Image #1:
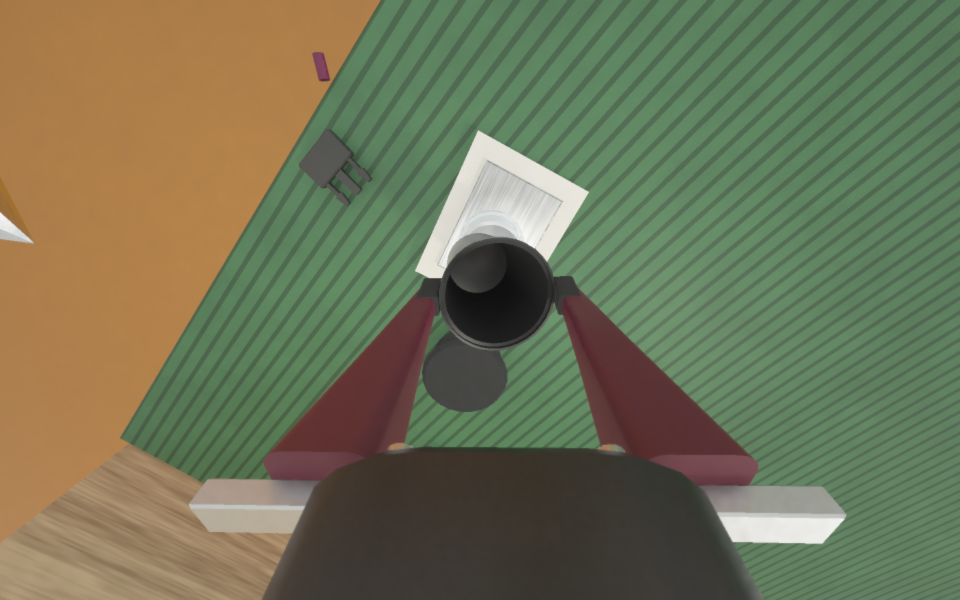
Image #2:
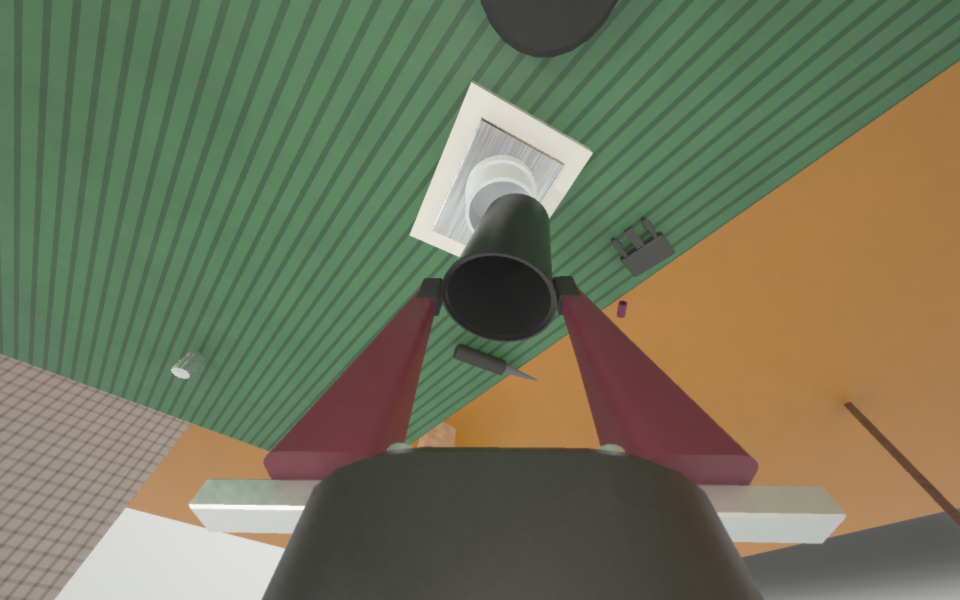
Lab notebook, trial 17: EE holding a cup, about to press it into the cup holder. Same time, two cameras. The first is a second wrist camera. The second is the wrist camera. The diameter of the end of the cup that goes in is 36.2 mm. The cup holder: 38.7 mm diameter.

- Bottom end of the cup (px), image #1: (477, 264)
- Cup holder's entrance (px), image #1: (490, 255)
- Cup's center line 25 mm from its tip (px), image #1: (484, 274)
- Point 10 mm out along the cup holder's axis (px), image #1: (490, 260)
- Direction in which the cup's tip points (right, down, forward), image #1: [-0.14, -0.30, 0.94]
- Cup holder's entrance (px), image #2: (501, 214)
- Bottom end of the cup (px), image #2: (516, 224)
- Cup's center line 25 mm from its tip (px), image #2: (510, 249)
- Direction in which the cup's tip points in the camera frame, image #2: [0.20, -0.65, 0.73]
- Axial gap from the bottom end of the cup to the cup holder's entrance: 16.0 mm
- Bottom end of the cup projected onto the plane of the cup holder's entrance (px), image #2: (514, 212)
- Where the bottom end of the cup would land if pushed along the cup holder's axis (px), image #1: (478, 257)

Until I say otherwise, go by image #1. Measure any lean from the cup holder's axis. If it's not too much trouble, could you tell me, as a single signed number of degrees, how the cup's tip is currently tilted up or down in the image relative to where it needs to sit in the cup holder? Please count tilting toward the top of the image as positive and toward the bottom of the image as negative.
-4°

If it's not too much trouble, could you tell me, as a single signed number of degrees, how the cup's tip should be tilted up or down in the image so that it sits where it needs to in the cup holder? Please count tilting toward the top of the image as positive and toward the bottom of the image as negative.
+4°

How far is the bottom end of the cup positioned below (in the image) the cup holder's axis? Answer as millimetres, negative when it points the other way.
0.9
